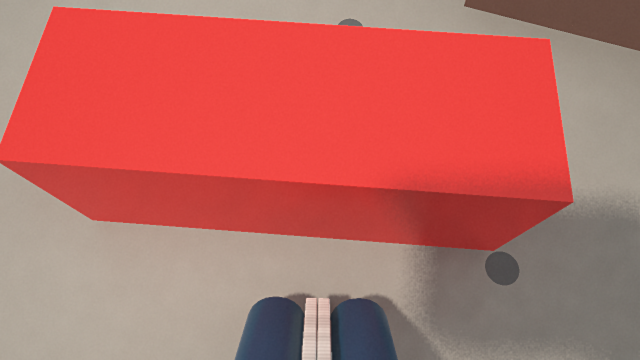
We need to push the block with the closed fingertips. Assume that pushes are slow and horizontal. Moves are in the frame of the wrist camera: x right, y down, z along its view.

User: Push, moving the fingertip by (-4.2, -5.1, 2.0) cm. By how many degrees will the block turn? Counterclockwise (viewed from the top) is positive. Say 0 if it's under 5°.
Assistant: -30
